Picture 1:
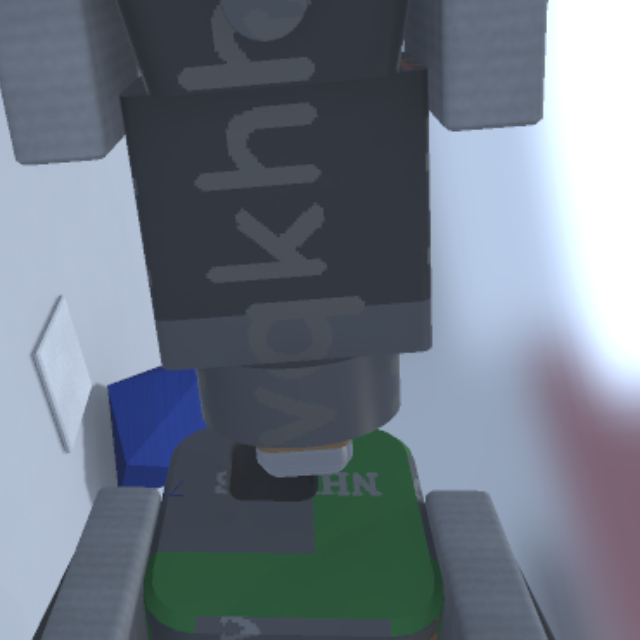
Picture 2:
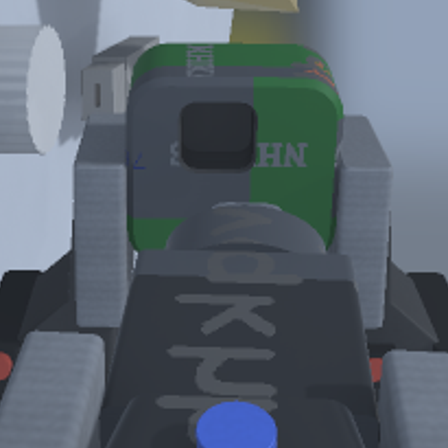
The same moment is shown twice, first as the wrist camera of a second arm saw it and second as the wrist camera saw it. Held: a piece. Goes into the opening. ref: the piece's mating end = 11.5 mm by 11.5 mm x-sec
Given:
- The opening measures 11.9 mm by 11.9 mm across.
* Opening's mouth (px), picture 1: (272, 467)
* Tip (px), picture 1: (304, 449)
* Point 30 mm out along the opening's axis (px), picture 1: (269, 281)
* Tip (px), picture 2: (246, 229)
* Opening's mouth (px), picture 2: (217, 138)
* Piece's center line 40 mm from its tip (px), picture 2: (239, 414)
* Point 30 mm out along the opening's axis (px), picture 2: (223, 243)
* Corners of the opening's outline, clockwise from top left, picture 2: (181, 105), (255, 105), (252, 170), (181, 170)
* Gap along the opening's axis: 1.15 cm
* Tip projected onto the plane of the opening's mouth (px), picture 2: (242, 191)
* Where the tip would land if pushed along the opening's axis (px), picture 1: (304, 520)
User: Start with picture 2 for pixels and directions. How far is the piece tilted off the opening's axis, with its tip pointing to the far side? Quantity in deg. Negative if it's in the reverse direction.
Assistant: 2.2
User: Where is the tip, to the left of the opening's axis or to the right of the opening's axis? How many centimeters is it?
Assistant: Right, 0.35 cm
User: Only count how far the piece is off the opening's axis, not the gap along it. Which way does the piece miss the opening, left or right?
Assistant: right
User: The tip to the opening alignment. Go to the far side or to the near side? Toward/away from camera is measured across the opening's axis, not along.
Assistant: Near side
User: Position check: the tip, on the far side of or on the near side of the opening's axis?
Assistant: Far side
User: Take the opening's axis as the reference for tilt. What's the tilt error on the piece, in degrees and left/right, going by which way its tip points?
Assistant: 4.1° right
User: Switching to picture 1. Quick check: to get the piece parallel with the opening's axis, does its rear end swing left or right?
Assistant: Right
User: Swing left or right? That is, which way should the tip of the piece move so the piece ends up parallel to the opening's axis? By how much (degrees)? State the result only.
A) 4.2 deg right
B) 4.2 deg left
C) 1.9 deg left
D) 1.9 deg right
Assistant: B
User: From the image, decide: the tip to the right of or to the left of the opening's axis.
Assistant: Right
